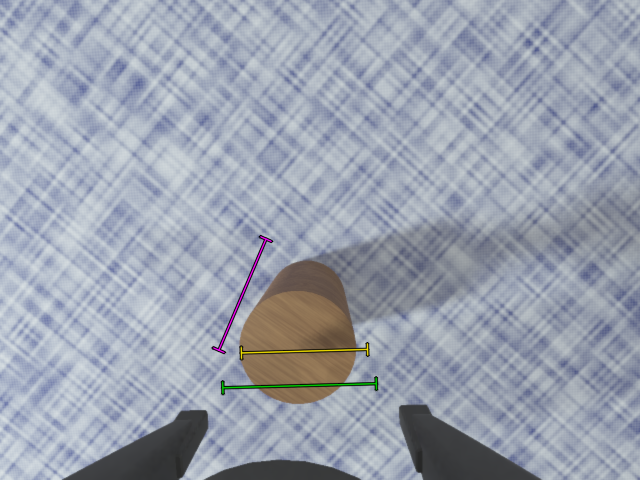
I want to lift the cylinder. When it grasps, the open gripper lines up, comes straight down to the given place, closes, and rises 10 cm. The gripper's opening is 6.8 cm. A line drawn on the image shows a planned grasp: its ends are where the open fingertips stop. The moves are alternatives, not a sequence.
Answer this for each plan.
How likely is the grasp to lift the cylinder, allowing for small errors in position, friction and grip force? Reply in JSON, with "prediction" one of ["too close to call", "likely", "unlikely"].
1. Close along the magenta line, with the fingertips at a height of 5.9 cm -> {"prediction": "unlikely"}
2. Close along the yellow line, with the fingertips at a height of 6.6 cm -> {"prediction": "likely"}
